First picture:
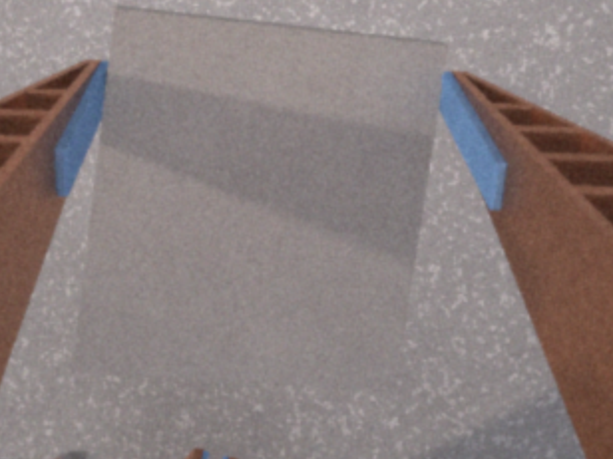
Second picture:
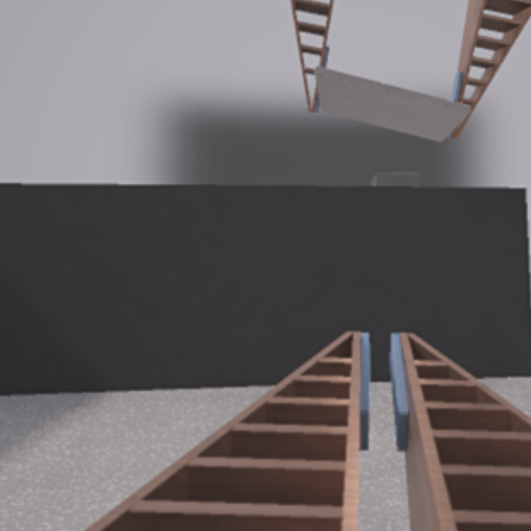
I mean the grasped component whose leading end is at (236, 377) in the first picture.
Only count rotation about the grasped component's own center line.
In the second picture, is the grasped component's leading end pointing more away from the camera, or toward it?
Toward
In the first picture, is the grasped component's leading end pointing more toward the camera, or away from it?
Away
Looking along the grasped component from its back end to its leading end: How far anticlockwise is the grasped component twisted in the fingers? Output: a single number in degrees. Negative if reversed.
5.2
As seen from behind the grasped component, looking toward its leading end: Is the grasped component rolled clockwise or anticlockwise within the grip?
Anticlockwise
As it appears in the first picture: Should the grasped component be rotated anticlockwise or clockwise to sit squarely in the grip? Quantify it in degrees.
Clockwise, 5.2 deg
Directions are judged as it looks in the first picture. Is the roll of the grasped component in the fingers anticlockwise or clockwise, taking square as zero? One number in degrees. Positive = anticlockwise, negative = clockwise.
5.2
